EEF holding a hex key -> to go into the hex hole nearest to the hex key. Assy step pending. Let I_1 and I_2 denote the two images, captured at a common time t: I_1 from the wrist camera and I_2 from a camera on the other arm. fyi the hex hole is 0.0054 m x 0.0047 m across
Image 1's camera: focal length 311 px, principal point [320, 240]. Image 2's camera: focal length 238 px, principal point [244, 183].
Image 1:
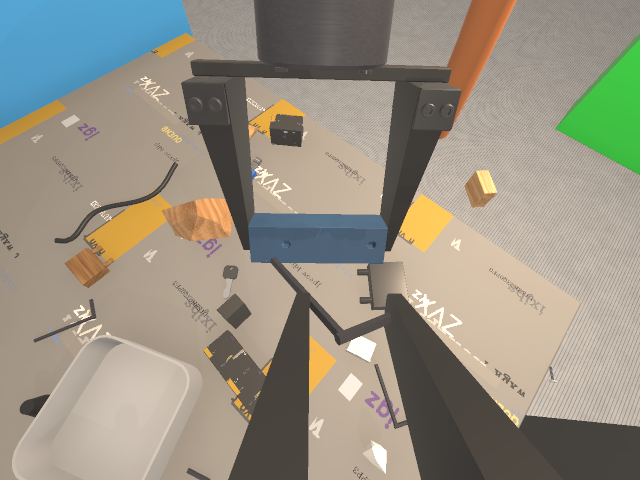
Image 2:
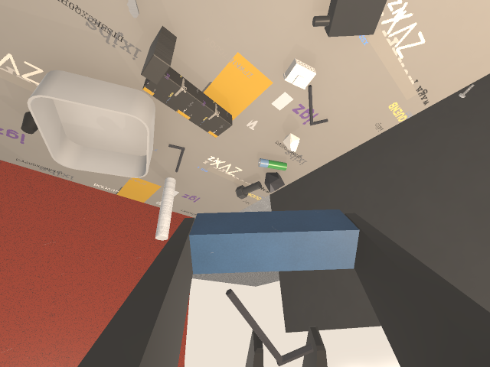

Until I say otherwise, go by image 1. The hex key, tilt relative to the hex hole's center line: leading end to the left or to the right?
Left

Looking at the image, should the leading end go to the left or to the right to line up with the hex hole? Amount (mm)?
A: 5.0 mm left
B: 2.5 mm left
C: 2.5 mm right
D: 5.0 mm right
D

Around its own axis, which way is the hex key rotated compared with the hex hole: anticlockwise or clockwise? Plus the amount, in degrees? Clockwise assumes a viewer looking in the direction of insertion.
Can't tell exactly from this view: somewhere between 26 degrees clockwise and 8 degrees anticlockwise. A closer look or another angle would help.
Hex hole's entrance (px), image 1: [286, 244]
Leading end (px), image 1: [273, 260]
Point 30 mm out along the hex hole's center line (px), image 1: [281, 270]
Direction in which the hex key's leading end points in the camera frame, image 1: [-0.50, -0.38, 0.77]
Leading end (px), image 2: [228, 291]
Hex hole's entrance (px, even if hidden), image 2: [236, 259]
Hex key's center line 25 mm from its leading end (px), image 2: [250, 320]
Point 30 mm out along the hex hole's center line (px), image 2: [237, 303]
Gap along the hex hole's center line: 20.8 mm
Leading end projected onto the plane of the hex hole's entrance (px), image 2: [227, 260]
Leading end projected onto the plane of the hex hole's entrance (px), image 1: [277, 243]

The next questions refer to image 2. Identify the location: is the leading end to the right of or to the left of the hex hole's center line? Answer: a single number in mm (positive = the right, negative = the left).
-5.0

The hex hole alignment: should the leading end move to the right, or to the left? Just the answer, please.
Right
